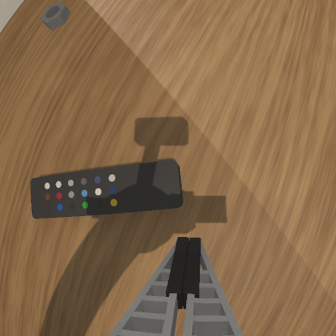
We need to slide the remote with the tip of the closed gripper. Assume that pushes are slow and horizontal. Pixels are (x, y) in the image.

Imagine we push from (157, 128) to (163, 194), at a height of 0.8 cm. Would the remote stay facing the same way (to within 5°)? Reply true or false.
false
